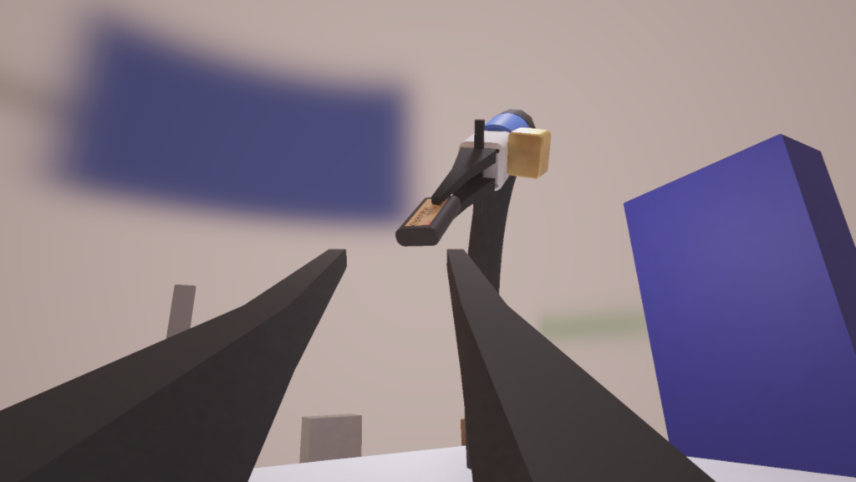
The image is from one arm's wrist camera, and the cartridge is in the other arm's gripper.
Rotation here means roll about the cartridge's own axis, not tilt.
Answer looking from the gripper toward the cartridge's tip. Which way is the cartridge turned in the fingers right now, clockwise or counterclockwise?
clockwise
